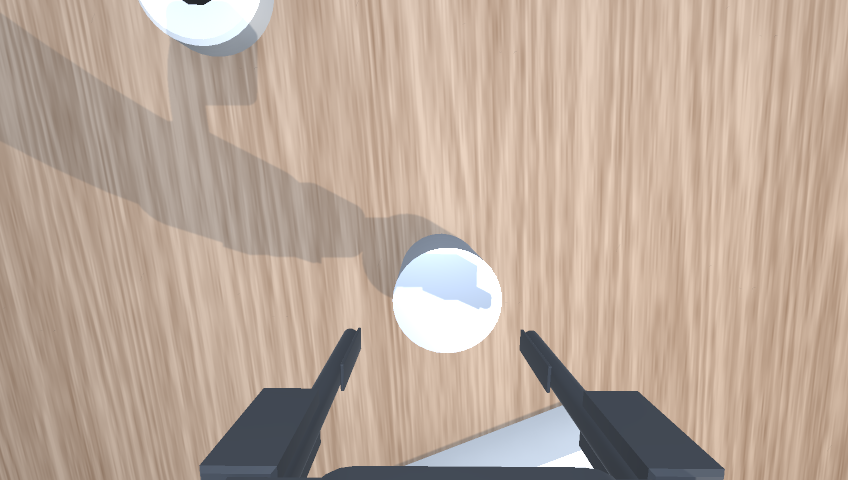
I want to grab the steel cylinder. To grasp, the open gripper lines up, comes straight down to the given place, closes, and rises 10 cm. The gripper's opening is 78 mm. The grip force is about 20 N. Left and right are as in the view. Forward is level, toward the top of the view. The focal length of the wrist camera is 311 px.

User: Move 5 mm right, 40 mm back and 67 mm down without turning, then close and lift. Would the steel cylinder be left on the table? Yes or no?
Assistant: Yes
